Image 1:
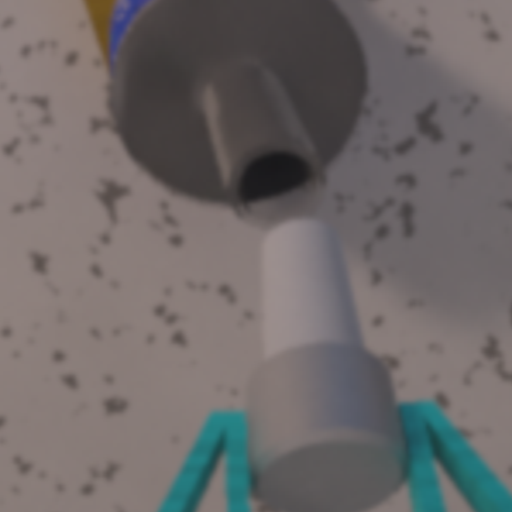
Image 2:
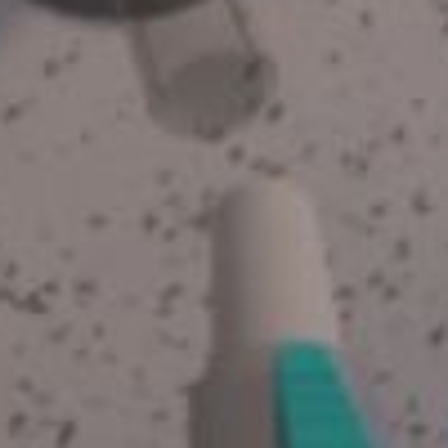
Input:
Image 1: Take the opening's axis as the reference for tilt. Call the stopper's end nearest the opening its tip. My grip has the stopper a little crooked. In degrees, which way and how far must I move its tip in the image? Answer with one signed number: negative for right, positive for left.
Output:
9°

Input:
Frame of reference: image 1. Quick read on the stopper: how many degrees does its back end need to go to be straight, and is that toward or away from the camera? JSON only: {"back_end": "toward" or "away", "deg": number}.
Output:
{"back_end": "toward", "deg": 9}

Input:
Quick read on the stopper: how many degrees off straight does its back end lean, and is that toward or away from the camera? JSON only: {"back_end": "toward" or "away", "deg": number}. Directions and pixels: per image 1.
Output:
{"back_end": "away", "deg": 9}

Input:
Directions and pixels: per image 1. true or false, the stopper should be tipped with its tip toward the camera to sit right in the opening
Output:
false
